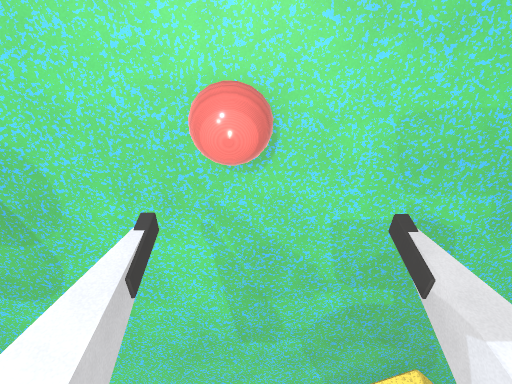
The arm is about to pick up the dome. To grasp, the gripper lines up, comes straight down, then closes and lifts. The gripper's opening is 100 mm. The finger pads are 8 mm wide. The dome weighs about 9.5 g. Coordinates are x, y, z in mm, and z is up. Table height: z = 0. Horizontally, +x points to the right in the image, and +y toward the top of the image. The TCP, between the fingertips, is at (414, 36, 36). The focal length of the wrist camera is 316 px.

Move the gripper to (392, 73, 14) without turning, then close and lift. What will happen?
It slips out of the fingers as they lift.

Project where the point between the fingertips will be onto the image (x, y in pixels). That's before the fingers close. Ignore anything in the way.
(221, 120)

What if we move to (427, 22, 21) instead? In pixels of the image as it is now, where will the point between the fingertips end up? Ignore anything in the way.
(298, 223)

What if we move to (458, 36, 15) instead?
(363, 193)

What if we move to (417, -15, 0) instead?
(274, 246)

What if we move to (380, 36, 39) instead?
(194, 227)

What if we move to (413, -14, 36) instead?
(268, 294)

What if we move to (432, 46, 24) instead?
(314, 188)
